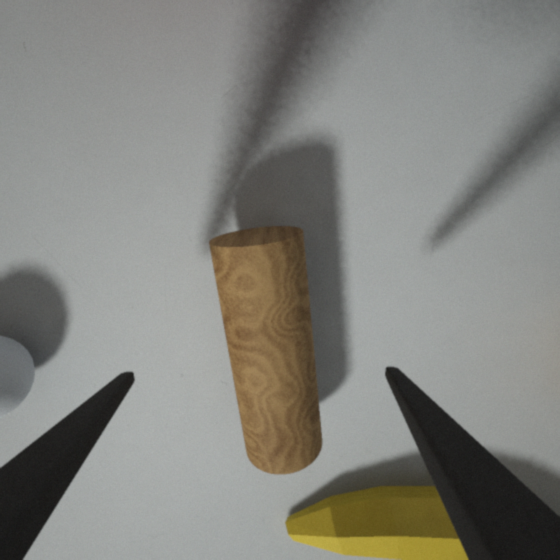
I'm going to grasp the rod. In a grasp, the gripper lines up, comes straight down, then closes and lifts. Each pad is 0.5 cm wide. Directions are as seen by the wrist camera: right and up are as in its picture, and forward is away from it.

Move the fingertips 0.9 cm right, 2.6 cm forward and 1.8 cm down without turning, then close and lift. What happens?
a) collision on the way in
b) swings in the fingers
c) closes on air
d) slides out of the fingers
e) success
e
